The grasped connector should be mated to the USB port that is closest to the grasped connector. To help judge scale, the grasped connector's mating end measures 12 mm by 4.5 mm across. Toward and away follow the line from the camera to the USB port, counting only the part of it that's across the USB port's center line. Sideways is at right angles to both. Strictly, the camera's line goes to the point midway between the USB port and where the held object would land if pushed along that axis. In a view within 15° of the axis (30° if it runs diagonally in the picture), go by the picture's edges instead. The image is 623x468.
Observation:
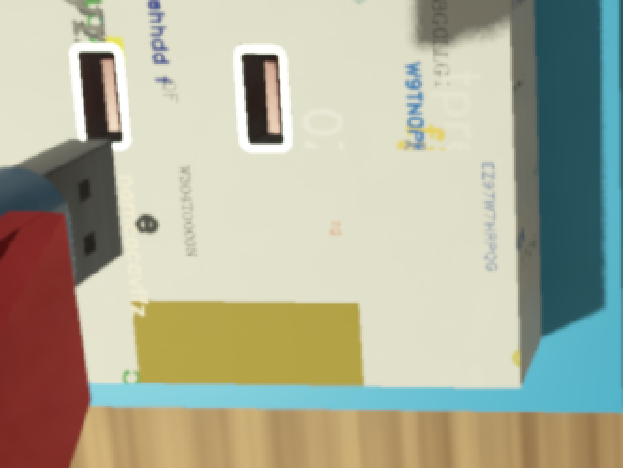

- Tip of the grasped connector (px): x=96, y=197
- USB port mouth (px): x=263, y=99
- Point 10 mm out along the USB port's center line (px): x=229, y=117
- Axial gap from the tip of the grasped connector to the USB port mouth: 39.4 mm
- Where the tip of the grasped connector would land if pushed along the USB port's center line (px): x=262, y=106
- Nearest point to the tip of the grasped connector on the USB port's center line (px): x=96, y=187
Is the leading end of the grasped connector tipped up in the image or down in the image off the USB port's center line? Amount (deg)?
Up, 1°
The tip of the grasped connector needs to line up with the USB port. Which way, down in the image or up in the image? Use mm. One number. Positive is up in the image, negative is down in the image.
0.9
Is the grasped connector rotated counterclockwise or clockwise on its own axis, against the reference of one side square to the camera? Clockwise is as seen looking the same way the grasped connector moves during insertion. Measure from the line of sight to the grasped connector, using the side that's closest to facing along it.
Clockwise
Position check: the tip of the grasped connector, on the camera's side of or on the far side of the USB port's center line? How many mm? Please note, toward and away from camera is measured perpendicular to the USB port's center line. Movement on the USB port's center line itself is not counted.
Far side, 0.6 mm
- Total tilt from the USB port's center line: 1°
